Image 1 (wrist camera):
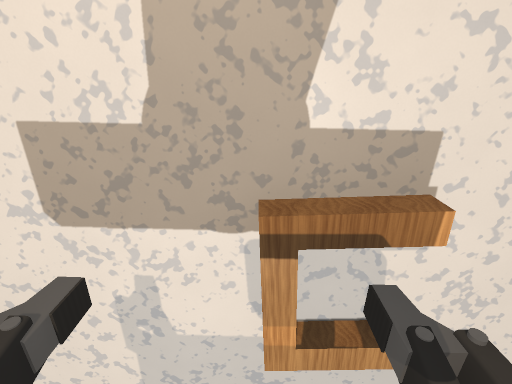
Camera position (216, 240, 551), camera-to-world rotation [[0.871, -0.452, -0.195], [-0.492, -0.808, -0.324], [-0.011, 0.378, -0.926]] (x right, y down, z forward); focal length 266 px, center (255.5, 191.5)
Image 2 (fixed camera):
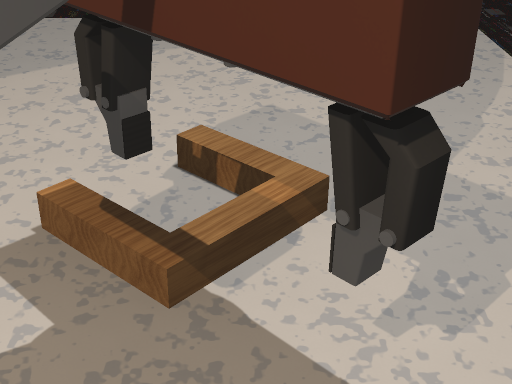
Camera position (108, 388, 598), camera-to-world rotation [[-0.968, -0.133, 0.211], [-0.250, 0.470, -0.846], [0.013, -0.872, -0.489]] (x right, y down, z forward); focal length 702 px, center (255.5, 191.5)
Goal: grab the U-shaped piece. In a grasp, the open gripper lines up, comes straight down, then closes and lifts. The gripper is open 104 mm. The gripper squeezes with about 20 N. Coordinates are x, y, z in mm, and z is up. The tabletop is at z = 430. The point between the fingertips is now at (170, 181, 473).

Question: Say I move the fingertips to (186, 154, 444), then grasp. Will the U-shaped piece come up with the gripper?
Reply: Yes.

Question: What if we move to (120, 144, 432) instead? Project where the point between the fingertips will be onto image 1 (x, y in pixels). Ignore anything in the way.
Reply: (197, 318)

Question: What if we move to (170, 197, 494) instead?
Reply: (190, 311)

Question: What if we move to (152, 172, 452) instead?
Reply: (211, 288)

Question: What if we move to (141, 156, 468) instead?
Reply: (203, 350)

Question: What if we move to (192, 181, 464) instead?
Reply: (277, 256)

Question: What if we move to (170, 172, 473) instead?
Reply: (240, 311)
